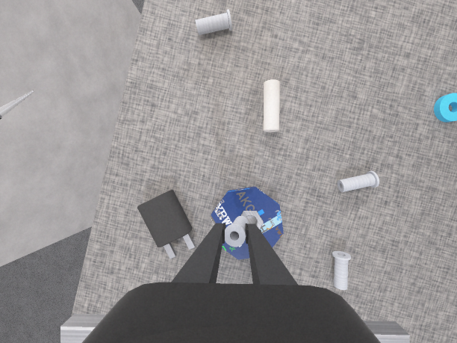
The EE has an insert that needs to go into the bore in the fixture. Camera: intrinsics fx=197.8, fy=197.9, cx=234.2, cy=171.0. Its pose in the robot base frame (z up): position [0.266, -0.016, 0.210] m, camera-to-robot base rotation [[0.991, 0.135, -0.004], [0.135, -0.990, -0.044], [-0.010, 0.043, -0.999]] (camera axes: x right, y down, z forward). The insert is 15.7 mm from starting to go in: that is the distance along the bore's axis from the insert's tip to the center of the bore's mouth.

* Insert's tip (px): [241, 222]
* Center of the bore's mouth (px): [250, 222]
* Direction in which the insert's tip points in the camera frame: [0.19, -0.04, 0.98]
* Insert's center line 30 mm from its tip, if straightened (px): [242, 234]
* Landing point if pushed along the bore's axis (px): [241, 217]

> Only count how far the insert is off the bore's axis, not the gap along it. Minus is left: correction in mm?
8.3 mm

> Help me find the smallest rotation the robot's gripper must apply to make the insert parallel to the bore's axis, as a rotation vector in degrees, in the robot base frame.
[-1, 10, 0]

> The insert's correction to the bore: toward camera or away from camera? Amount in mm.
Away from camera, 6.3 mm.

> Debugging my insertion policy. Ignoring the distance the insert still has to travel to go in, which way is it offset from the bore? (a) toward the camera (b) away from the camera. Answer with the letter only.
a

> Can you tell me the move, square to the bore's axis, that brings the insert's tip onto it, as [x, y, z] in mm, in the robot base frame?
[9.8, -3.6, 0.0]

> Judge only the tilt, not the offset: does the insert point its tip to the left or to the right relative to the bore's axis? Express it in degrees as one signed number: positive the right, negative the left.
10

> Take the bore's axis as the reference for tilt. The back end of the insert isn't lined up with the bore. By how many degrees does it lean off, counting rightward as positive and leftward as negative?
-10°

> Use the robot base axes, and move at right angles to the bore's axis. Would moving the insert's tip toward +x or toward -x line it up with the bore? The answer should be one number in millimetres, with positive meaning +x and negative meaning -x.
9.8
